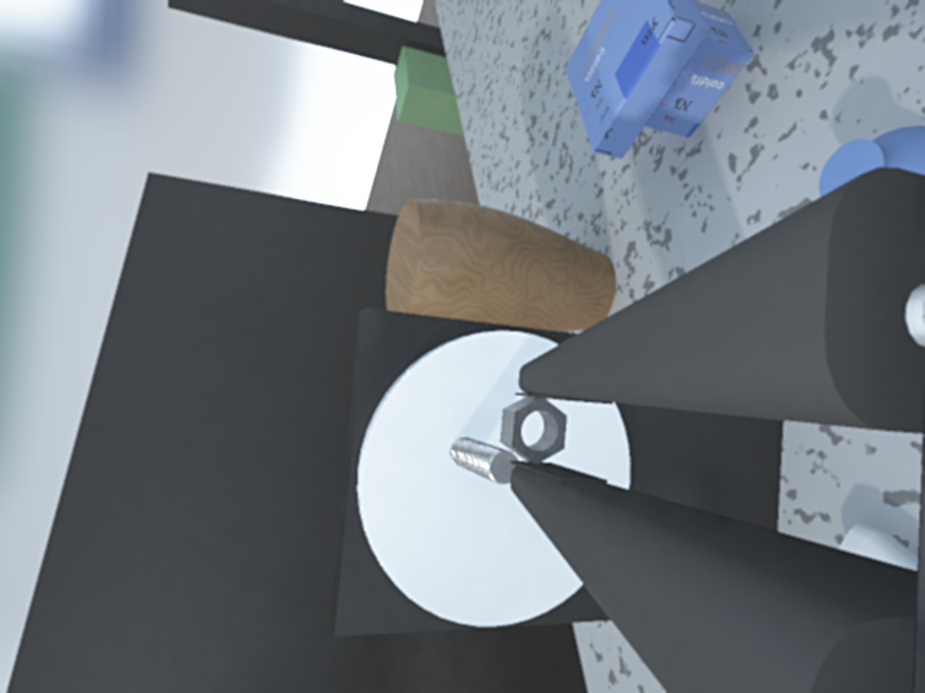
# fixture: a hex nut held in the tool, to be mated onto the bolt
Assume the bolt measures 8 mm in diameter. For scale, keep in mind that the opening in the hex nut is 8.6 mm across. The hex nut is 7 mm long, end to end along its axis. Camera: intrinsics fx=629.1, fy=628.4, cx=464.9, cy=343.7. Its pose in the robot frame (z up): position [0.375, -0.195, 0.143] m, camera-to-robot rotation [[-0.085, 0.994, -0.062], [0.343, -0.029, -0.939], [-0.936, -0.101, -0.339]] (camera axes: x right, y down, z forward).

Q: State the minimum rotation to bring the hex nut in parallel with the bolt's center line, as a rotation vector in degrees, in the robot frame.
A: [0, 0, 2]
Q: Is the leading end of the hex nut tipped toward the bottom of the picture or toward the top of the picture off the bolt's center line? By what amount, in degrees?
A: 2 degrees up
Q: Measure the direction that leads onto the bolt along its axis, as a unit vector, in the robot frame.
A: [0.00, -1.00, 0.00]
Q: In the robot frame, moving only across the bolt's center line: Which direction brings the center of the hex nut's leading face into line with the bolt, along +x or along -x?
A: +x
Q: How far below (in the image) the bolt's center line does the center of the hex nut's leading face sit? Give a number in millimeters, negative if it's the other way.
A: -10.2
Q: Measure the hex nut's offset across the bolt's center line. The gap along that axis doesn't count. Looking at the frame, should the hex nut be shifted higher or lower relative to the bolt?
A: Lower
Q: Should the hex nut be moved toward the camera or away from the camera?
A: toward the camera
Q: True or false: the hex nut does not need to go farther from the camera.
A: True
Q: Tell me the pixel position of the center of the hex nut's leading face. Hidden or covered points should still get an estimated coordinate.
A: (526, 426)
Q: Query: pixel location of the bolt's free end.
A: (504, 467)
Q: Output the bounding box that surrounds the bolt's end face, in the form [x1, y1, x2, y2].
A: [488, 450, 520, 484]
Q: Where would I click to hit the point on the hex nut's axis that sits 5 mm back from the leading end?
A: (536, 429)
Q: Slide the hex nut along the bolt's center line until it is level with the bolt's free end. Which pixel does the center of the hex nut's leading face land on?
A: (523, 426)
